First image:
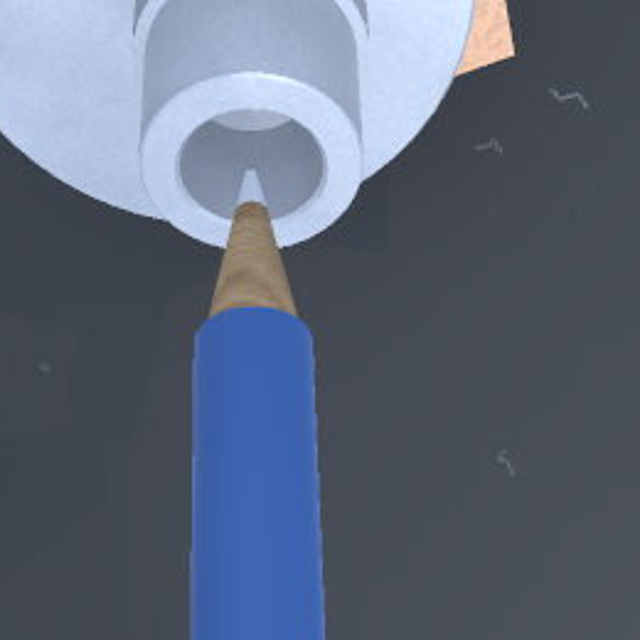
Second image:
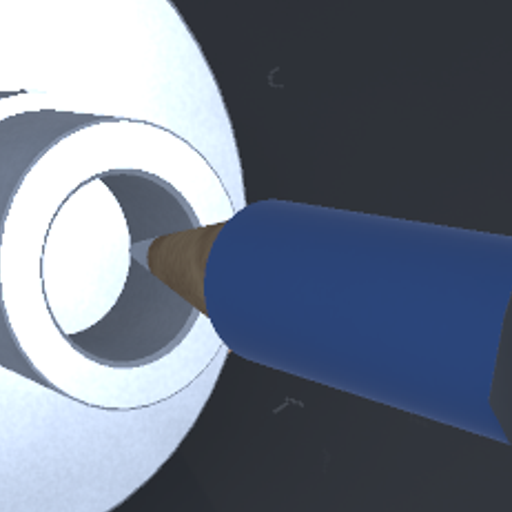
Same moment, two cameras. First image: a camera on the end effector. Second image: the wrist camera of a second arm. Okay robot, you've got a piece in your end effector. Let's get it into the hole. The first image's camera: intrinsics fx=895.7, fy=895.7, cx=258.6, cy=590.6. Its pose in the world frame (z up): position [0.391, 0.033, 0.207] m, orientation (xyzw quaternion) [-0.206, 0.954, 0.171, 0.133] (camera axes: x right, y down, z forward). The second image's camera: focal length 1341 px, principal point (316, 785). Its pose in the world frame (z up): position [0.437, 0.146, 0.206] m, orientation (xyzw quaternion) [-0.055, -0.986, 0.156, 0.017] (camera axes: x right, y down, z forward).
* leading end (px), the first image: (250, 173)
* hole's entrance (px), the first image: (251, 174)
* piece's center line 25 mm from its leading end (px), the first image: (252, 311)
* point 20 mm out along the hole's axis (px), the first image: (251, 280)
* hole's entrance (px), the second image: (127, 271)
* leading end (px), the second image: (134, 250)
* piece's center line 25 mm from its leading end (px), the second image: (242, 276)
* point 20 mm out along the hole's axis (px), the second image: (208, 294)
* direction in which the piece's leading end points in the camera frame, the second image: [-0.57, -0.40, 0.72]
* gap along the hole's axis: 2.8 mm
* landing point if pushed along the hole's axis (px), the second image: (124, 247)
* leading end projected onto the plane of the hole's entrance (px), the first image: (250, 159)

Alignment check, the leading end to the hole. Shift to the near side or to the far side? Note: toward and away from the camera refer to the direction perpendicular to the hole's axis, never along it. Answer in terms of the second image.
far side

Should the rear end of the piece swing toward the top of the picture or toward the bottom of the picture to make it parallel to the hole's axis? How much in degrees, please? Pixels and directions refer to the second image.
1° down

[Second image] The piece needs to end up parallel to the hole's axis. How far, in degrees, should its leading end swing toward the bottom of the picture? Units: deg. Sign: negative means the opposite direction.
-1

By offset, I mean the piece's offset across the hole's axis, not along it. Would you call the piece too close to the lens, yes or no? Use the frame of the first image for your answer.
Yes

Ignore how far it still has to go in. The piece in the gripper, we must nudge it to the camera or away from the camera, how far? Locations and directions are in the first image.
Away from the camera, 2.8 mm.
